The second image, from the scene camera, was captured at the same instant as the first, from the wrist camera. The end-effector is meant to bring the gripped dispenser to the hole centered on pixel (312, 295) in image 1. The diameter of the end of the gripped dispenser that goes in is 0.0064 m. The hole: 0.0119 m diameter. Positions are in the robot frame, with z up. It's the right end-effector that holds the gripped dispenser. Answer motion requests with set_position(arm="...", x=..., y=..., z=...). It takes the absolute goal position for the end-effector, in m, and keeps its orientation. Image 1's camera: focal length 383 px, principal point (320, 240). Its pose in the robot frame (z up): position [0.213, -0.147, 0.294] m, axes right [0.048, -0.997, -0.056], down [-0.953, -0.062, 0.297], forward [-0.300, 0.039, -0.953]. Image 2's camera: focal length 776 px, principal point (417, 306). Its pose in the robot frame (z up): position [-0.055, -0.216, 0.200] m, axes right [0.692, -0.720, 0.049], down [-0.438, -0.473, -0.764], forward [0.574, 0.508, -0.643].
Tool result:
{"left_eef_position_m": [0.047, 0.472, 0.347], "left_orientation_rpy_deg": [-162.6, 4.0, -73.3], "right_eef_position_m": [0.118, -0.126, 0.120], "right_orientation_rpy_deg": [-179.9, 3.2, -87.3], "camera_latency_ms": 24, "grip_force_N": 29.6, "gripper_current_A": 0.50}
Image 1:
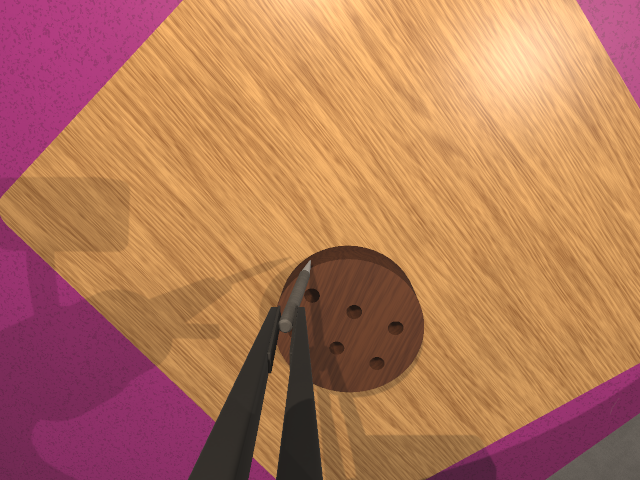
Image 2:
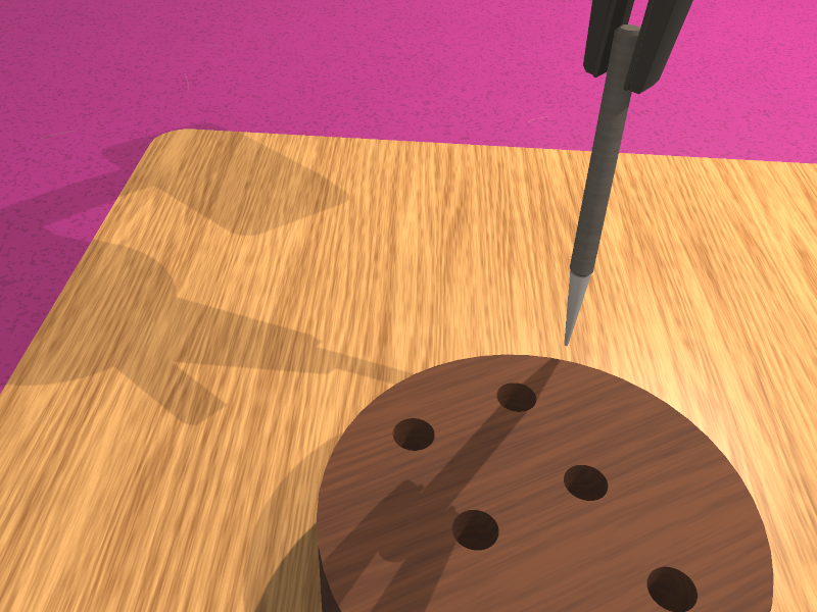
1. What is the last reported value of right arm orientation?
[-179.9, 3.2, -87.3]
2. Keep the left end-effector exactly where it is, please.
set_position(arm="left", x=0.047, y=0.472, z=0.347)
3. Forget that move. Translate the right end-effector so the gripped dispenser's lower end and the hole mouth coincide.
set_position(arm="right", x=0.090, y=-0.128, z=0.118)
